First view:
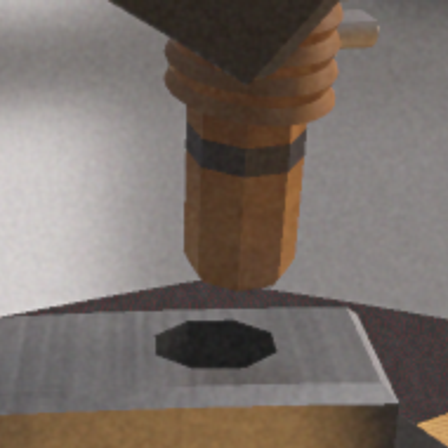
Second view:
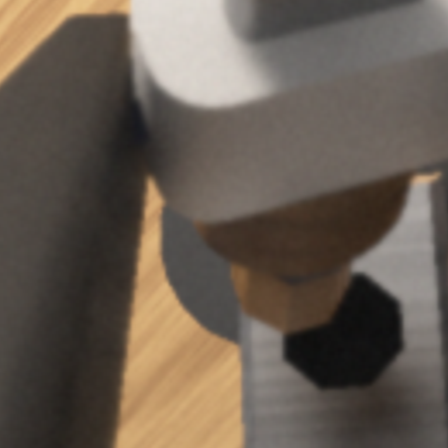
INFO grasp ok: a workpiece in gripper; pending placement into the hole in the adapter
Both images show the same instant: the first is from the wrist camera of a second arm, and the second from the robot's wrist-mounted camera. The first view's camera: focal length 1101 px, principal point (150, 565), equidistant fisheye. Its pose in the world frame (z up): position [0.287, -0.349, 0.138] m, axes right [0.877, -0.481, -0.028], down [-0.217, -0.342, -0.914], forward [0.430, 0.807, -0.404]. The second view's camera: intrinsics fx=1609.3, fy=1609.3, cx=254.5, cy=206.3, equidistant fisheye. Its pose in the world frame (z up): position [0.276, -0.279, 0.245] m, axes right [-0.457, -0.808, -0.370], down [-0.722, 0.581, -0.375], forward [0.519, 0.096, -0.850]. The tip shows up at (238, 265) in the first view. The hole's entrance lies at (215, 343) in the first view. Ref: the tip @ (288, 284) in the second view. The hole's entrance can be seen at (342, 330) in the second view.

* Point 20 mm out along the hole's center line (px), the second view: (311, 245)
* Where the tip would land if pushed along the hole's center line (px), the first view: (237, 326)

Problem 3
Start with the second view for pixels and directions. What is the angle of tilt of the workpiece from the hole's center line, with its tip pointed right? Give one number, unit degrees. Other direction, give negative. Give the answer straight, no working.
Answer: -12

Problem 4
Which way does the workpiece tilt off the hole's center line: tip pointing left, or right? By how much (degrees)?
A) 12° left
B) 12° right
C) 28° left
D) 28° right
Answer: A
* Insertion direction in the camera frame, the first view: [0.02, 0.81, 0.58]

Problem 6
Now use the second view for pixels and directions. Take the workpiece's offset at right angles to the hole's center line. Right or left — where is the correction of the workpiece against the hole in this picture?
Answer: Right

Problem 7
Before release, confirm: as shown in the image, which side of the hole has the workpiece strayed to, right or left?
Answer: Left
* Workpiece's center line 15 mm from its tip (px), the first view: (247, 118)
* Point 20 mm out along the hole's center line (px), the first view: (215, 130)
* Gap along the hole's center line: 6.2 mm
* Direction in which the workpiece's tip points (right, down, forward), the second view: [-0.03, 0.44, 0.90]
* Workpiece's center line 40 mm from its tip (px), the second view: (319, 41)
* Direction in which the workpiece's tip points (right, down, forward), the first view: [0.00, 0.68, 0.74]
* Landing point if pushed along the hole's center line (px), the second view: (299, 309)

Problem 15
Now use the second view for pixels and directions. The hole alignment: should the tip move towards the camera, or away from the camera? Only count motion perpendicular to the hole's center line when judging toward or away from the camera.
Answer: Towards

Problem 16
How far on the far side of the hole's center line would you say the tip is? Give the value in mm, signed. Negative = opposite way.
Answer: 3.5
